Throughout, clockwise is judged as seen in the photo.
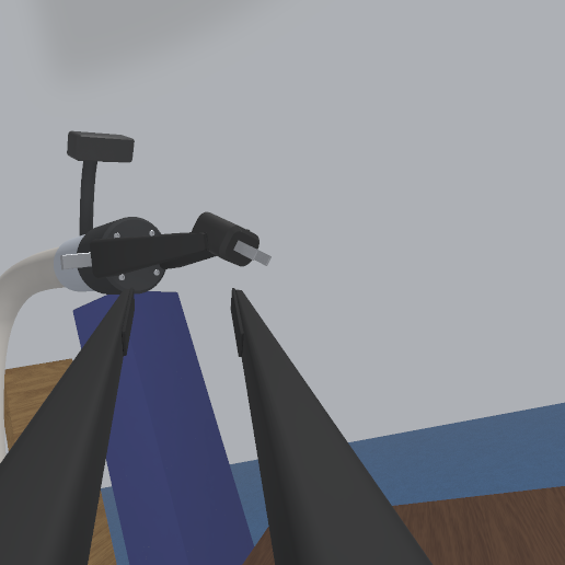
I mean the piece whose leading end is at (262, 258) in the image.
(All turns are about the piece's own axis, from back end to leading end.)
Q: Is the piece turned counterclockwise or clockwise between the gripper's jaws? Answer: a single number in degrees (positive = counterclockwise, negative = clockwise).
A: -22
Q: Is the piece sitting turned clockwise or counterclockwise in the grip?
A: clockwise
